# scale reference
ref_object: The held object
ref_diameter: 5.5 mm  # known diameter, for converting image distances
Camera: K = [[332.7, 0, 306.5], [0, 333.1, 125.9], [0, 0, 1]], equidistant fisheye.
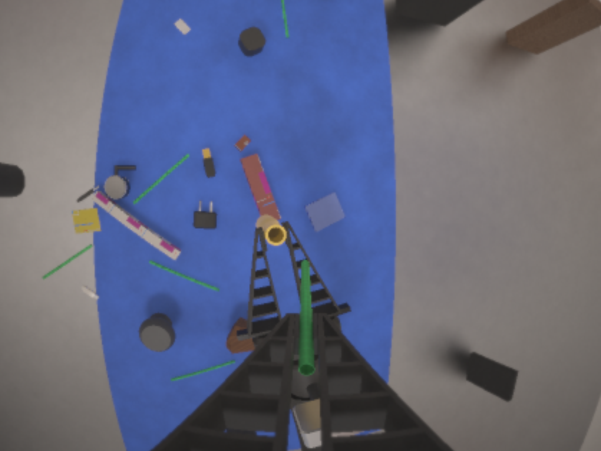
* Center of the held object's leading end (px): x=305, y=263
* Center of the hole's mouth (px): x=275, y=235
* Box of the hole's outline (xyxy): [268, 227, 283, 242]
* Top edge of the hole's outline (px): x=275, y=227
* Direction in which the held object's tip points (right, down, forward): [-0.01, 0.11, 0.99]
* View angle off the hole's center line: 10°
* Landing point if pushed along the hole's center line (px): x=297, y=256
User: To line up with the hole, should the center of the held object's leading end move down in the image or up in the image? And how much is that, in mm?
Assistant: Up, 17.3 mm
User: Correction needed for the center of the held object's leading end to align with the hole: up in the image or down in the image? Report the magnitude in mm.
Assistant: Up, 17.3 mm
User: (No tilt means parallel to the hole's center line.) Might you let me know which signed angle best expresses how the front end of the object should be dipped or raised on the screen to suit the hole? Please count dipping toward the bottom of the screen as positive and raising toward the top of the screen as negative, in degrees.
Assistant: +5°
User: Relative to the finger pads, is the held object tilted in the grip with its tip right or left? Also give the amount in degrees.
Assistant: Left, 1°
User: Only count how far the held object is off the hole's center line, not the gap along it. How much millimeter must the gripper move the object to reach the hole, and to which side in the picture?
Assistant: 17.1 mm to the left
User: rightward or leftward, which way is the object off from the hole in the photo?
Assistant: rightward
